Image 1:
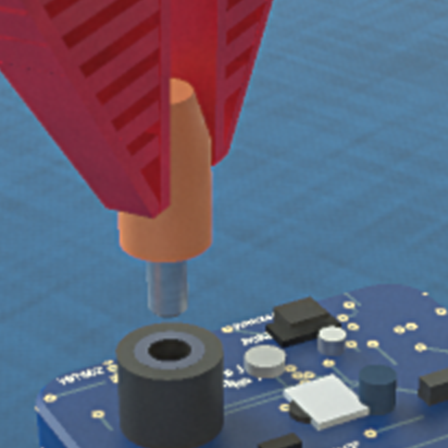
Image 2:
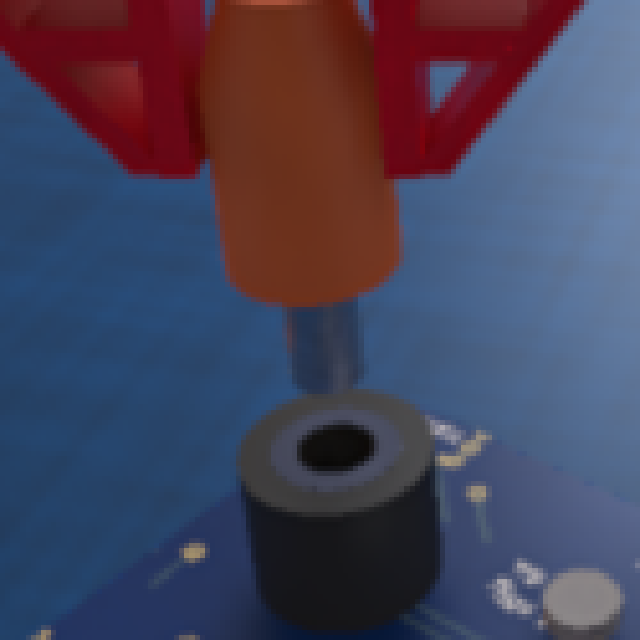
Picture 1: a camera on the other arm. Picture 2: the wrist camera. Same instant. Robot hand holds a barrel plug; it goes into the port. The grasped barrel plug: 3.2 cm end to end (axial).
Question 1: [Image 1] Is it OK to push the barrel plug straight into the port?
Yes. It's lined up and straight, so slide it straight in.

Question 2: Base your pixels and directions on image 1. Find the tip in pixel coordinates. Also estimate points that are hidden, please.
[168, 310]

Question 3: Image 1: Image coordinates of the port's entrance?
[169, 350]

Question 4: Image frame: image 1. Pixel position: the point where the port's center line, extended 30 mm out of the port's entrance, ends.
[163, 152]

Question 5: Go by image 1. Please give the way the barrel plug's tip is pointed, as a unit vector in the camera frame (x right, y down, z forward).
[0.01, 0.79, 0.61]

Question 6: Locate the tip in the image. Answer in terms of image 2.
[329, 381]

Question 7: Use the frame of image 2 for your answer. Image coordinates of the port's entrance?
[336, 448]

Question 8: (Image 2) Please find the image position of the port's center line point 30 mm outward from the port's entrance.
[296, 98]

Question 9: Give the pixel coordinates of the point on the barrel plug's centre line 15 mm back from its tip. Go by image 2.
[309, 209]

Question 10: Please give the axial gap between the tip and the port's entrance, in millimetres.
6

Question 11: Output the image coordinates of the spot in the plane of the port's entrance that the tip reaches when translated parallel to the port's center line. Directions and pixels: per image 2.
[337, 448]

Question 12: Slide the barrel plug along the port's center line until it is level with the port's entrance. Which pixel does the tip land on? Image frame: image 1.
[169, 350]

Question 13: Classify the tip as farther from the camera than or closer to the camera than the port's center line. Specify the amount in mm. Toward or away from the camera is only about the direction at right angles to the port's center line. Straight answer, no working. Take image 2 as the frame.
0 mm
